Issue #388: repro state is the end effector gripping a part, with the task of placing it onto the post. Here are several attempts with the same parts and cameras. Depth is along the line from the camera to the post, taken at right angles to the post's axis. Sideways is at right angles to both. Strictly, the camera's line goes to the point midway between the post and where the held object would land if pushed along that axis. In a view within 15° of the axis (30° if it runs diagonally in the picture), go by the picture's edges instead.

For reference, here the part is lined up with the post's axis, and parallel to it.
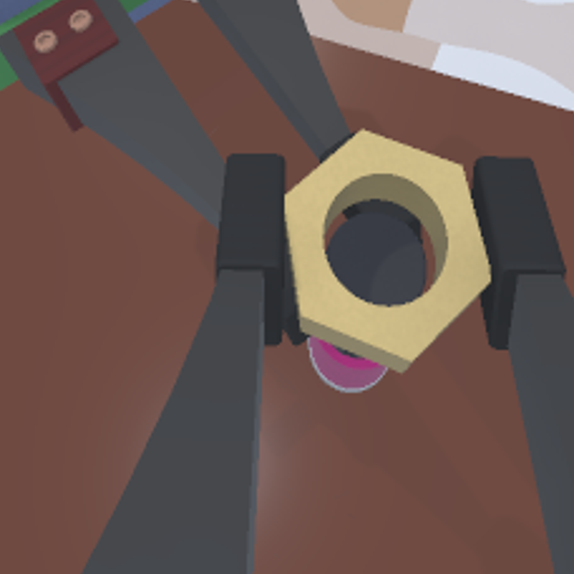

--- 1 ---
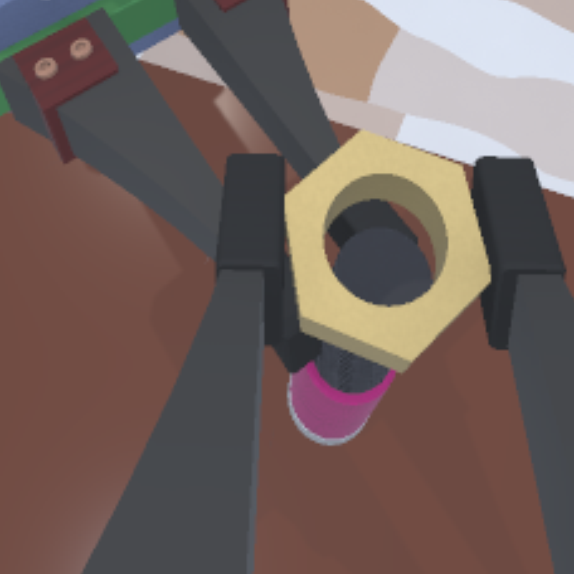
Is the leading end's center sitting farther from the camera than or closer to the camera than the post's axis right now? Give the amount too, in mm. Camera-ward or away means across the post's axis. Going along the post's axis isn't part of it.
closer, 1.1 mm
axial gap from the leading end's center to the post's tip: 9.2 mm

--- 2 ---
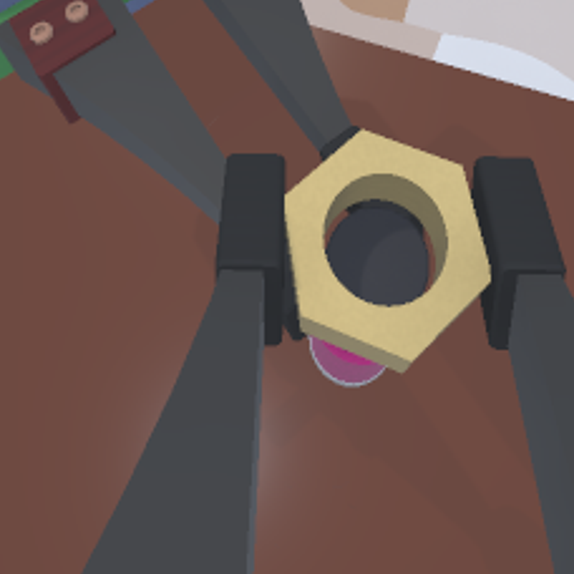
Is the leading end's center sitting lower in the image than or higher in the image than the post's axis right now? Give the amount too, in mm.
higher, 0.1 mm
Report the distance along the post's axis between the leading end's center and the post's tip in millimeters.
Can't tell exactly from nearly end-on: about 0 to 10 mm. A side view would help.

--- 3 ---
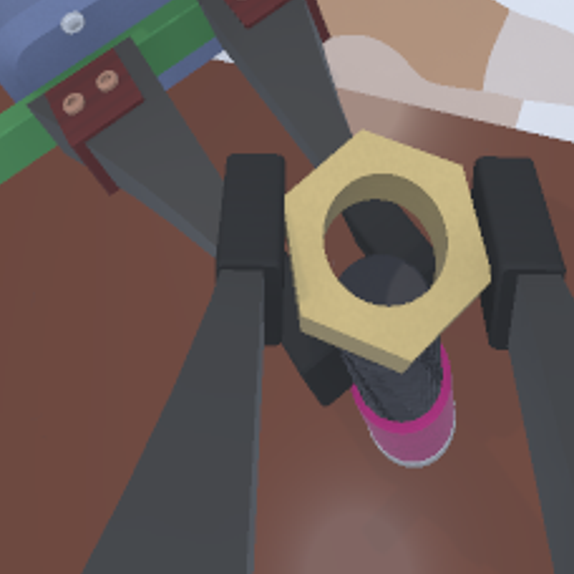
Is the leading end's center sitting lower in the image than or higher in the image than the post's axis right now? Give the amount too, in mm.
higher, 6.2 mm
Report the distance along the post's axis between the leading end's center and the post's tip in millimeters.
Can't tell exactly from nearly end-on: about 0 to 12 mm. A side view would help.

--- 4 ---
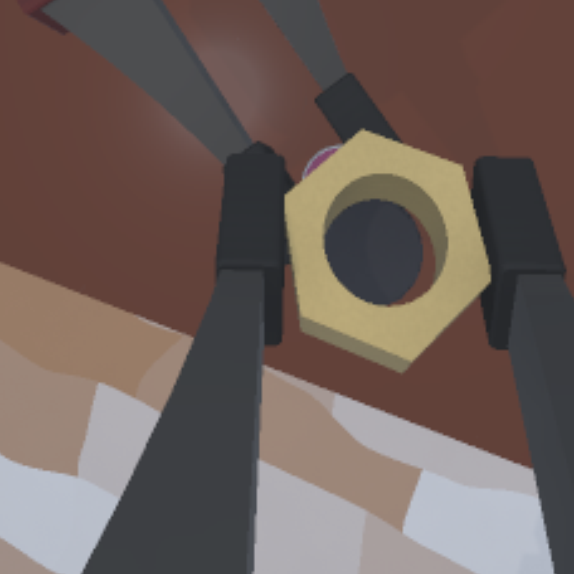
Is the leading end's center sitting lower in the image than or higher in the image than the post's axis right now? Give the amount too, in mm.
0.0 mm
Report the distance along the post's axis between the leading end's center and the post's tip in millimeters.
Can't tell exactly from nearly end-on: about 0 to 15 mm. A side view would help.

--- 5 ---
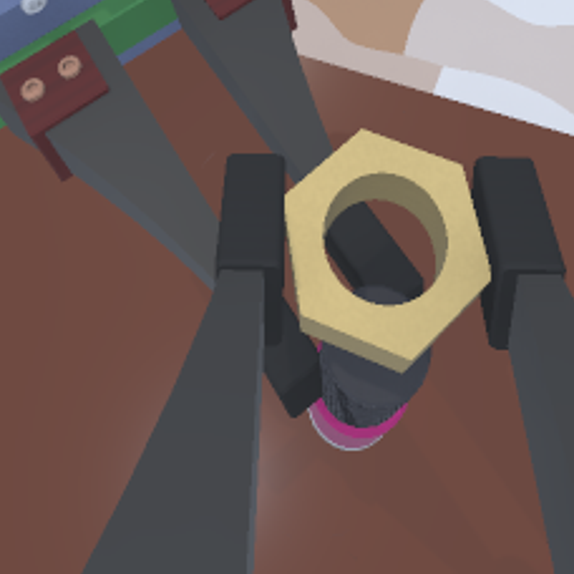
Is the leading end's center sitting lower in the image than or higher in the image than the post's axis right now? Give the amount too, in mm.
higher, 10.6 mm
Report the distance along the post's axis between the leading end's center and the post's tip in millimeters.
Can't tell exactly from nearly end-on: about 0 to 12 mm. A side view would help.

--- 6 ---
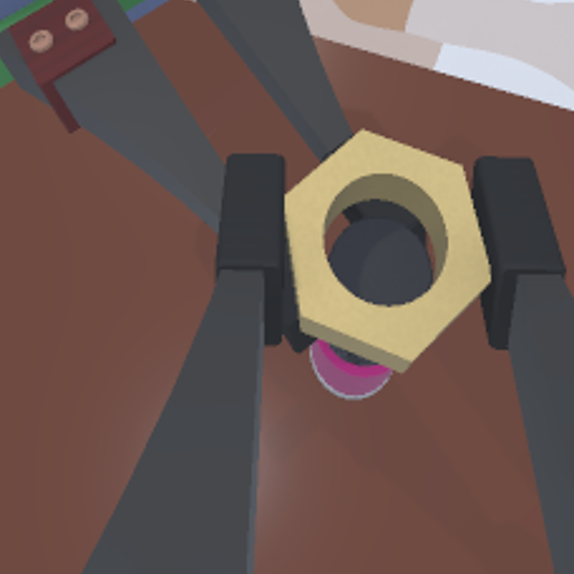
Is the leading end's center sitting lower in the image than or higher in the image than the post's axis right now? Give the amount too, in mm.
higher, 1.6 mm
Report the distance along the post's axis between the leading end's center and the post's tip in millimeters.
Can't tell exactly from nearly end-on: about 0 to 9 mm. A side view would help.

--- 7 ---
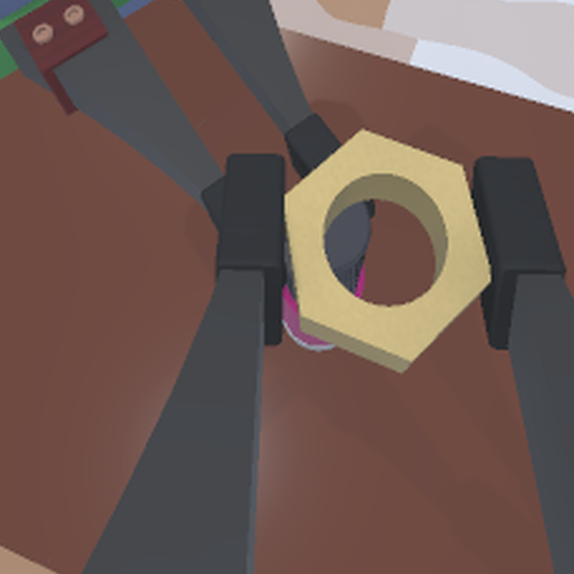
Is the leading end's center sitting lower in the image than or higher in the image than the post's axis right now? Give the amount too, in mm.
lower, 10.4 mm
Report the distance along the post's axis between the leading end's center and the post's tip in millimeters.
Can't tell exactly from nearly end-on: about 16 to 34 mm. A side view would help.
